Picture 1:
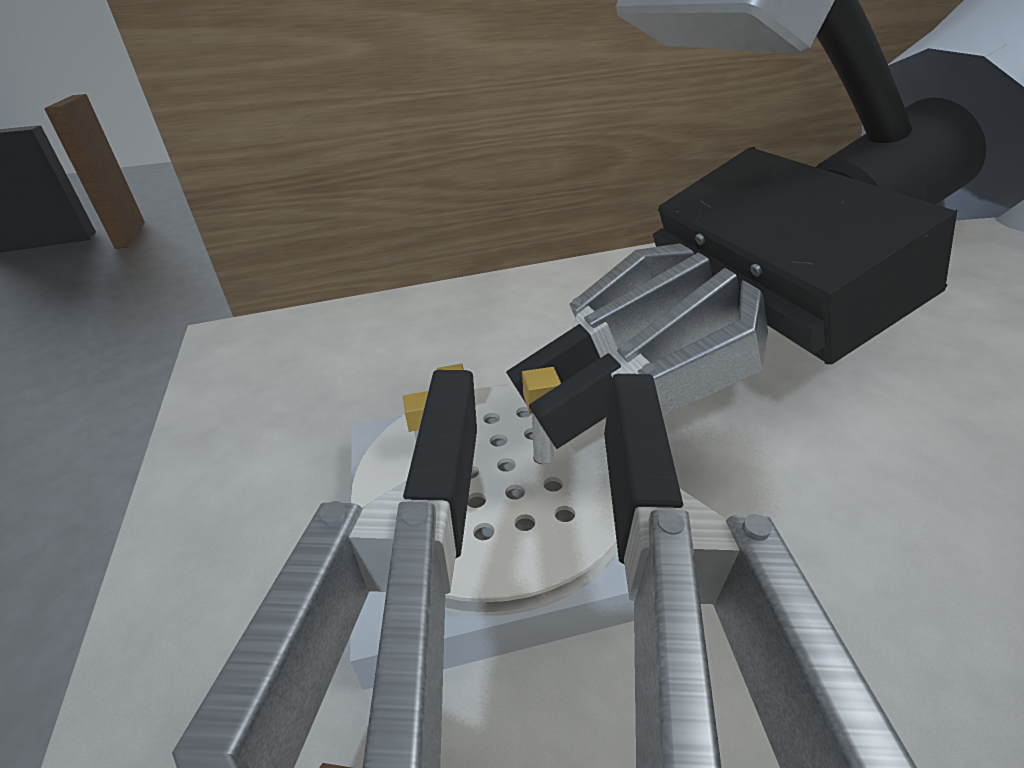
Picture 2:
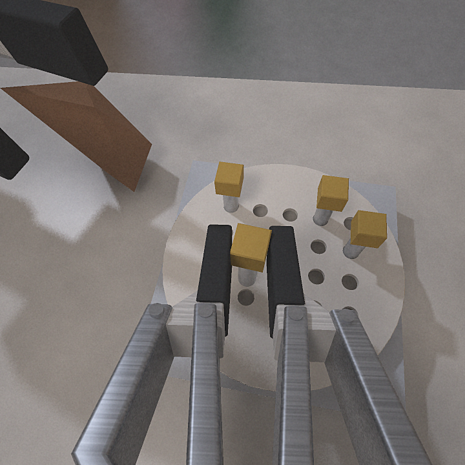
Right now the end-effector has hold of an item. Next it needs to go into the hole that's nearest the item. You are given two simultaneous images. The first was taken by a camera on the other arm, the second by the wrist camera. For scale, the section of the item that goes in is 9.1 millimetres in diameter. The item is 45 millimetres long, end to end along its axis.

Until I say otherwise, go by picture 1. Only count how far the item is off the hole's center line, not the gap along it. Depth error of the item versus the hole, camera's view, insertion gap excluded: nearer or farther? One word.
nearer
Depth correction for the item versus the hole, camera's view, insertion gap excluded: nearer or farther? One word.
farther
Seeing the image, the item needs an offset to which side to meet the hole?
The right
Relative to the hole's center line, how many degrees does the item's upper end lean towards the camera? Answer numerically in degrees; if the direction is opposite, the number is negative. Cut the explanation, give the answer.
-1
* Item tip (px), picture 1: (543, 458)
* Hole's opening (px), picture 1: (553, 484)
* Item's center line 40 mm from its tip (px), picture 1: (541, 386)
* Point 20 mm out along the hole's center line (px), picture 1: (553, 453)
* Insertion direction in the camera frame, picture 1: [0.04, 0.80, 0.60]
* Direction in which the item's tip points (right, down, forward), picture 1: [0.05, 0.81, 0.58]
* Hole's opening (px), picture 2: (246, 297)
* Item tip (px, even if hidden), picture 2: (246, 278)
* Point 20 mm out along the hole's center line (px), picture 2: (246, 286)
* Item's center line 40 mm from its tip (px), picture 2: (250, 246)
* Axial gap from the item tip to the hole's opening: 18.5 mm
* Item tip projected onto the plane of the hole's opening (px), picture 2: (246, 289)
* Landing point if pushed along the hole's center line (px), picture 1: (544, 486)
